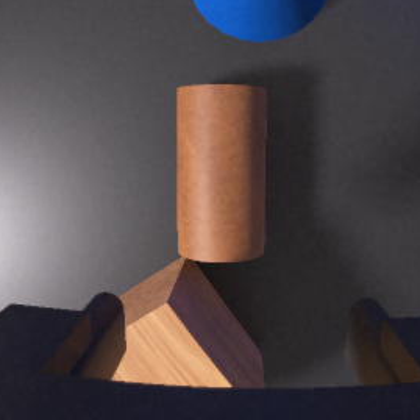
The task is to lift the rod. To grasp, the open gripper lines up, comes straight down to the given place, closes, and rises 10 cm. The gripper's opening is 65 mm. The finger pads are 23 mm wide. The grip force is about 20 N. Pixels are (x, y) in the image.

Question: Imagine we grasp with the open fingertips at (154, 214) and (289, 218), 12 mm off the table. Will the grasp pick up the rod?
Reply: Yes.
